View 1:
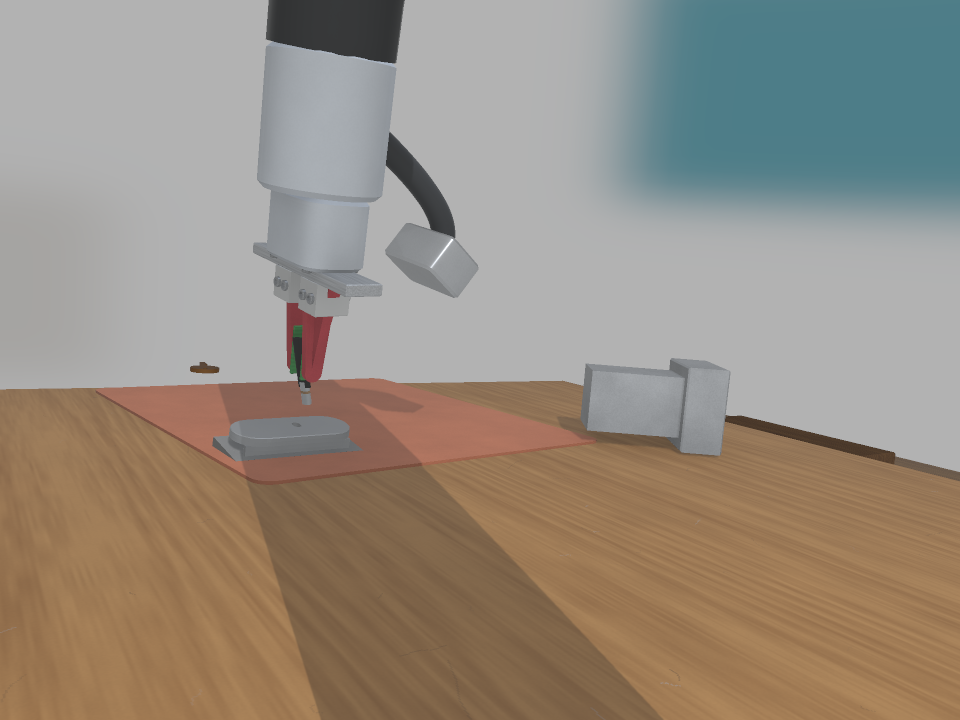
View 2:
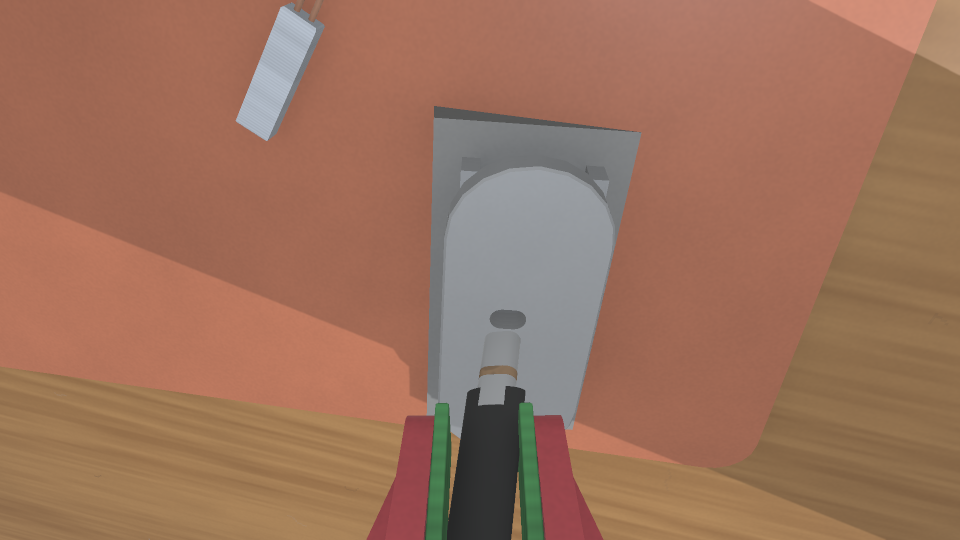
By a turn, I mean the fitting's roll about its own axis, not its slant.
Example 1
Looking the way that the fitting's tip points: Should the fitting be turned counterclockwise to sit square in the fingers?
No
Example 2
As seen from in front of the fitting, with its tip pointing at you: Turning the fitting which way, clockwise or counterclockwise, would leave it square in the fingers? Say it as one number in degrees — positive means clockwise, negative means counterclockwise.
-16.5
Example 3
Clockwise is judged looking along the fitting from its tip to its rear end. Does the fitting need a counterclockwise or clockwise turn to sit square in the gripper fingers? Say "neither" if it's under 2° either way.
Counterclockwise
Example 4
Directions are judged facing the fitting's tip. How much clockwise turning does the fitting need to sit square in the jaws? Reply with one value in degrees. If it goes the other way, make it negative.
-16.5
